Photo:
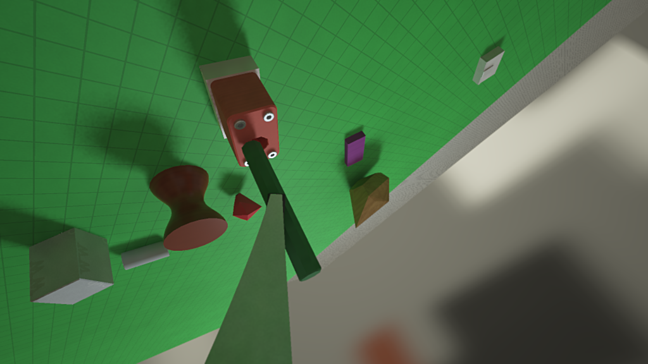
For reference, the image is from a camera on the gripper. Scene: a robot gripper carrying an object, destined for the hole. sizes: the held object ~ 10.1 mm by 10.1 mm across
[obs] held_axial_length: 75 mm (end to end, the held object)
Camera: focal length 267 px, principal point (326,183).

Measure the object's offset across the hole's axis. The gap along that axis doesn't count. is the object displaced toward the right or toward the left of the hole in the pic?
toward the left
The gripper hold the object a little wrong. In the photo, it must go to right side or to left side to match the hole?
Right side
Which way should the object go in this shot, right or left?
It should go right.
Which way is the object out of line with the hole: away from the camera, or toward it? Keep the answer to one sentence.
It is out of line toward the camera.
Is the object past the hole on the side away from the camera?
No
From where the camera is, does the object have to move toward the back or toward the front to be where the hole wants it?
back
